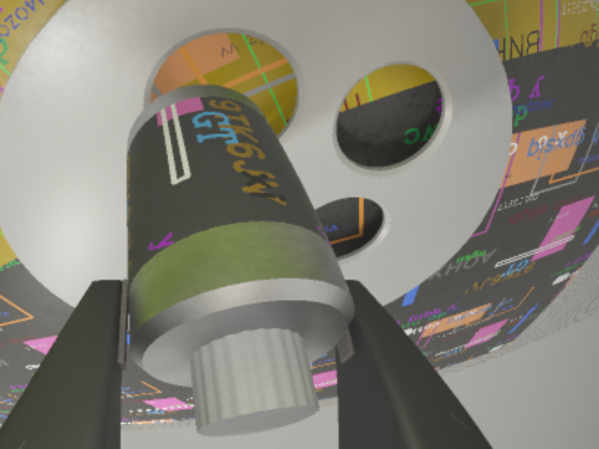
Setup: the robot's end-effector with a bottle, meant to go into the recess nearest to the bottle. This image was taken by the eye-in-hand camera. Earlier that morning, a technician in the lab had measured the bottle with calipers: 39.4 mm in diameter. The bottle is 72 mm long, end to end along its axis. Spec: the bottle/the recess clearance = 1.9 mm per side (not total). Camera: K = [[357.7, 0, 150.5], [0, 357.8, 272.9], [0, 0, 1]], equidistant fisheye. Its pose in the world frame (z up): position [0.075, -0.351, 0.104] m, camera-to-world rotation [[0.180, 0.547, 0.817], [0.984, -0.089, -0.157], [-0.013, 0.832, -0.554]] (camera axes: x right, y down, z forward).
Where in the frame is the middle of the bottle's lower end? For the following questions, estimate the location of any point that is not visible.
[199, 146]

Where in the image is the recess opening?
[227, 105]

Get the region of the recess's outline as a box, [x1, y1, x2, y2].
[151, 35, 300, 163]

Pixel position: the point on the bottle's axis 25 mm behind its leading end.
[215, 208]

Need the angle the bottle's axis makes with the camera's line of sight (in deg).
35°

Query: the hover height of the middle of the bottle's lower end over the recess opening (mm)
9.7 mm

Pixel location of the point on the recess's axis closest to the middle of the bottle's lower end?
[233, 123]

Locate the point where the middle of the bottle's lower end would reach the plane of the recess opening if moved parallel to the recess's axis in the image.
[196, 127]

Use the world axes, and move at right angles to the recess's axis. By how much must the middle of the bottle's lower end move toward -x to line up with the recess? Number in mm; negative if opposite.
6.3

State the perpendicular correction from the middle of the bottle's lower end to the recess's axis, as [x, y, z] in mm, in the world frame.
[-6.3, 9.6, 0.0]

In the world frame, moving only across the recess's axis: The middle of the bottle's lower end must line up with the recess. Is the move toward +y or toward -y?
+y

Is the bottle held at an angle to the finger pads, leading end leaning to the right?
No

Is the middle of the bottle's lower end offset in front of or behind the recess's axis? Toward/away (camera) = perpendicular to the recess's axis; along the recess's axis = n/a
Behind

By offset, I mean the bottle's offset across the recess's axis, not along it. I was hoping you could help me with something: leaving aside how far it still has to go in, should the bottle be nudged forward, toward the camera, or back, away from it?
forward

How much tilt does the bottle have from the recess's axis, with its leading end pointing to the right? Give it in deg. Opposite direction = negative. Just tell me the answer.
-4

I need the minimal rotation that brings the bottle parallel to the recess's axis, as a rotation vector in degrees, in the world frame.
[4, 1, 0]

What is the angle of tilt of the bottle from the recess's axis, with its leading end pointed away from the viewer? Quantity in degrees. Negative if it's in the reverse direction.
1

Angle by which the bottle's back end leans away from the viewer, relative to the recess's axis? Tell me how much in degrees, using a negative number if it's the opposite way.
-1
